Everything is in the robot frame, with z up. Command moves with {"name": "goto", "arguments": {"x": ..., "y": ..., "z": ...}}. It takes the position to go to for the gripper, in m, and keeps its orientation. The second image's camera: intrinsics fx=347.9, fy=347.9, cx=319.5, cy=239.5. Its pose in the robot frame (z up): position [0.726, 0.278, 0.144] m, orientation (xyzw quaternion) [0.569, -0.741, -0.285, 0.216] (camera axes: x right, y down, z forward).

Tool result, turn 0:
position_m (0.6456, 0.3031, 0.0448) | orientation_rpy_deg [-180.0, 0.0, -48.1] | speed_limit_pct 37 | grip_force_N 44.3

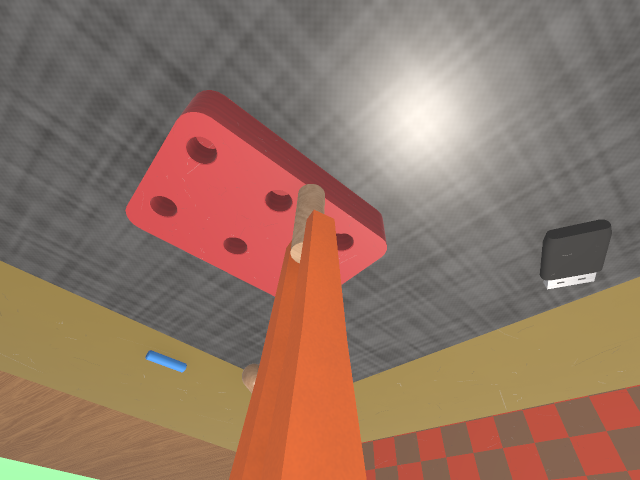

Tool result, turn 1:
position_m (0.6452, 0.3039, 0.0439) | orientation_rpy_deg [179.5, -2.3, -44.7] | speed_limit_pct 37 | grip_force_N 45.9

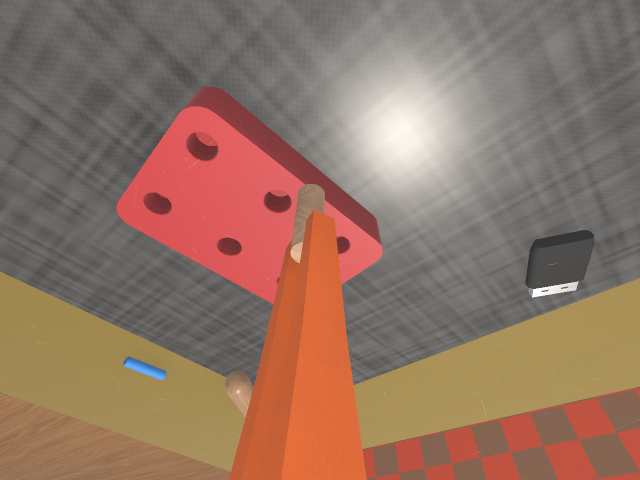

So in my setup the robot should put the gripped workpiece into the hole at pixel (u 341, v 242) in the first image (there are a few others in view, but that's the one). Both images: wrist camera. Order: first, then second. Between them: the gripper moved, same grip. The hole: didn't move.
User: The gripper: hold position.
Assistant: {"name": "goto", "arguments": {"x": 0.6452, "y": 0.3039, "z": 0.0439}}

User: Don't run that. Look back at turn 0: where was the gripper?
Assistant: (0.6456, 0.3031, 0.0448)
